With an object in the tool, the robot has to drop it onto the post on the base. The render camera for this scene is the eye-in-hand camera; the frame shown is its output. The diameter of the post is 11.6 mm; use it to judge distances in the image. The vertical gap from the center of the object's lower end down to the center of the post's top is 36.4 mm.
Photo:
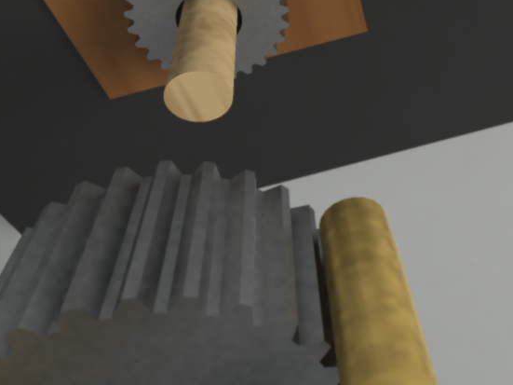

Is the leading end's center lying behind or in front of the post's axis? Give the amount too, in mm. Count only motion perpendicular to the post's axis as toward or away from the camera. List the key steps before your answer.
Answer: Leading end at (182, 285), post at (198, 97)
Gap along the axis ≈ 36.4 mm
Pushed straight on, it lands at (208, 73)
Its miss has a component of 24.8 px toward the viewer
Scale that way ≈ 4.51 px/mm
Offset = 24.8 / 4.51 = 5.5 mm
=> 5.5 mm in front
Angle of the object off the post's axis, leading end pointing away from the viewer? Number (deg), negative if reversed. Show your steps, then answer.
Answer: If it were straight, the object would be seen about 60° from end-on
It's seen about 51° from end-on
Its rear end leans 60 - 51 = 9° toward the viewer, so its leading end points away from the viewer
=> 9
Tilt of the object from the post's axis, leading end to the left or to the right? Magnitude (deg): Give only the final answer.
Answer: 2° right
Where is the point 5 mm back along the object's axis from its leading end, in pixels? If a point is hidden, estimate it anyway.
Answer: (175, 329)
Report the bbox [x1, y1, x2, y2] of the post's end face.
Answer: [163, 71, 232, 121]
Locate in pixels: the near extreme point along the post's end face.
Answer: (201, 71)
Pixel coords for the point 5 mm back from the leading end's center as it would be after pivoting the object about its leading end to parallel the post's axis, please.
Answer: (177, 334)
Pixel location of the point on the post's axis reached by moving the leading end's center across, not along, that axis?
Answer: (169, 312)
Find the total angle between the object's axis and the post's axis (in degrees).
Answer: 10
